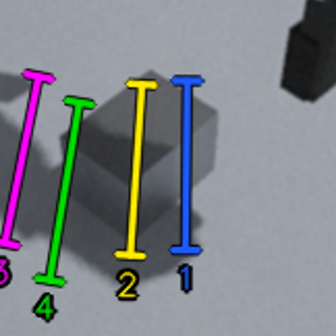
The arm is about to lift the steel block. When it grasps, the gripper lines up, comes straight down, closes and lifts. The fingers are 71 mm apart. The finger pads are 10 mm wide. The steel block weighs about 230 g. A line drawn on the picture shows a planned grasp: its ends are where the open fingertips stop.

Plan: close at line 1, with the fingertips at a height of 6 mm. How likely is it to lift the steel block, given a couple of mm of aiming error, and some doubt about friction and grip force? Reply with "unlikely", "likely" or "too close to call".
unlikely
